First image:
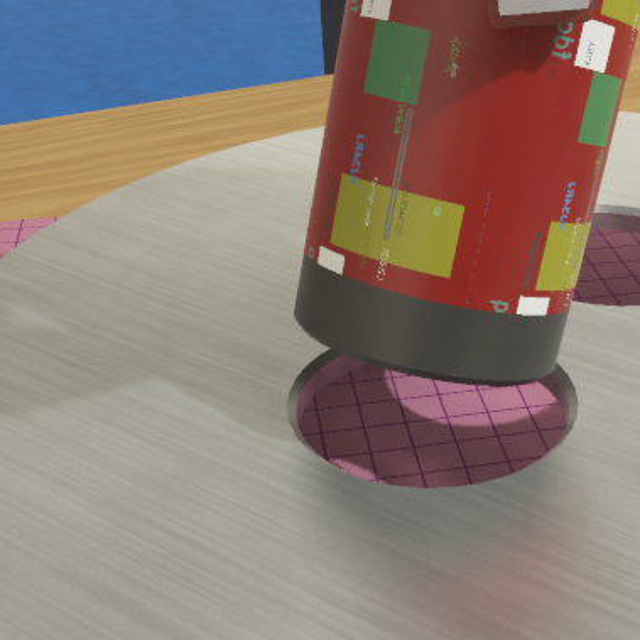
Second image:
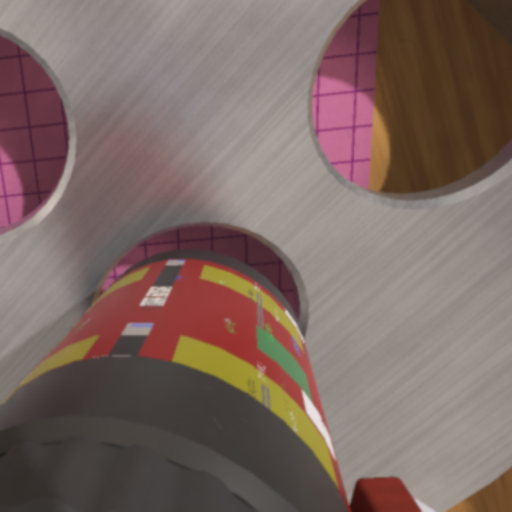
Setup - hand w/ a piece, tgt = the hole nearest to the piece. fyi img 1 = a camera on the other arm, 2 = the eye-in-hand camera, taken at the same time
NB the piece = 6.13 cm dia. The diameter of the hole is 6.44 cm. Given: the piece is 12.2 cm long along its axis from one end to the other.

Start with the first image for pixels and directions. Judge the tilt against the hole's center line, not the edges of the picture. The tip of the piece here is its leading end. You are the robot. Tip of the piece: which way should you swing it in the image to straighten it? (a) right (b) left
a

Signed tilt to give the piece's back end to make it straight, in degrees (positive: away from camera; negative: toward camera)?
-17.0°

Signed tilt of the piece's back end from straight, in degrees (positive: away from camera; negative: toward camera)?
+17.0°

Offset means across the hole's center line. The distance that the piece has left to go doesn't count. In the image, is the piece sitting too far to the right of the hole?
No

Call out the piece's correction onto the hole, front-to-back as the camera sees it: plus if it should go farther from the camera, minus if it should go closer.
-3.3 mm

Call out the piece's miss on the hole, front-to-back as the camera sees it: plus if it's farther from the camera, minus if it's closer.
+3.3 mm
